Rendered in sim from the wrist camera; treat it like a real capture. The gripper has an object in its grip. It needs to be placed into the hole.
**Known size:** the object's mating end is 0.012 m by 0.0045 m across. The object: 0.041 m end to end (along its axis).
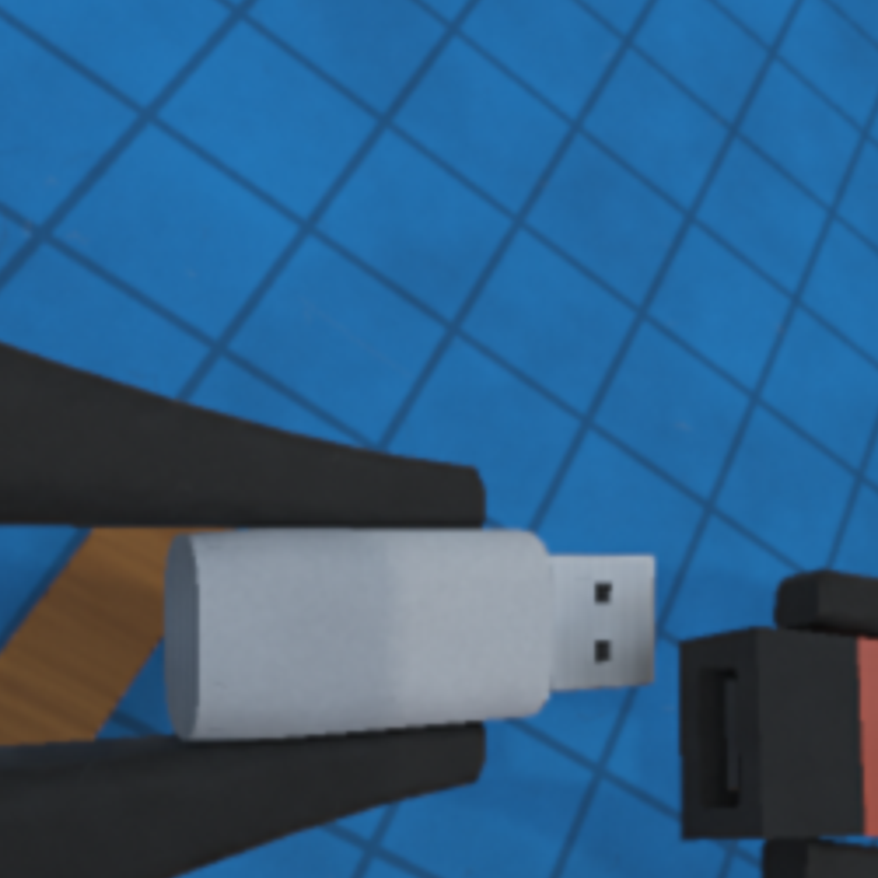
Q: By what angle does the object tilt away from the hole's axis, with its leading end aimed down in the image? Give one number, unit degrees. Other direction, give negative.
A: -7
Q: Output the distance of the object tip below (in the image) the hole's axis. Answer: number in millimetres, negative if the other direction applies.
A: -9.9
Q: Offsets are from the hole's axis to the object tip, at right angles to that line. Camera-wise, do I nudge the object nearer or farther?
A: nearer
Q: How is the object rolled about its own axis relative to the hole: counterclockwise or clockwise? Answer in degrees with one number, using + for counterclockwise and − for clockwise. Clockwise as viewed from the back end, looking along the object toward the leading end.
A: -11
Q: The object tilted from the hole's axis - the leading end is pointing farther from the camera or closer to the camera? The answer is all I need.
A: Closer
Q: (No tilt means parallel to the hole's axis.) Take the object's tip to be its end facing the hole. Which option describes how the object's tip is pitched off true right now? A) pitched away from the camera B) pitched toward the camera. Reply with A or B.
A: B
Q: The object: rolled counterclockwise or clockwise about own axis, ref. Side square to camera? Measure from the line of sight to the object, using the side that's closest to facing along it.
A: Clockwise
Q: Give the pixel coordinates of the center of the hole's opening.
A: (718, 734)
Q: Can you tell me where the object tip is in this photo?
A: (642, 618)
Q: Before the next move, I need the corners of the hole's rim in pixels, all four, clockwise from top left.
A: (697, 666), (736, 659), (740, 807), (699, 809)
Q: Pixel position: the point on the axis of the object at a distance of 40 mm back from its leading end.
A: (194, 635)
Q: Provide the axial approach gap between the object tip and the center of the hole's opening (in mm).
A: 1.8 mm
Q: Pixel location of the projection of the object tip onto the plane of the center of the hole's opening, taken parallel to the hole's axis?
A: (656, 620)
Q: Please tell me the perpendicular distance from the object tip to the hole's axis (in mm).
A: 14.2 mm
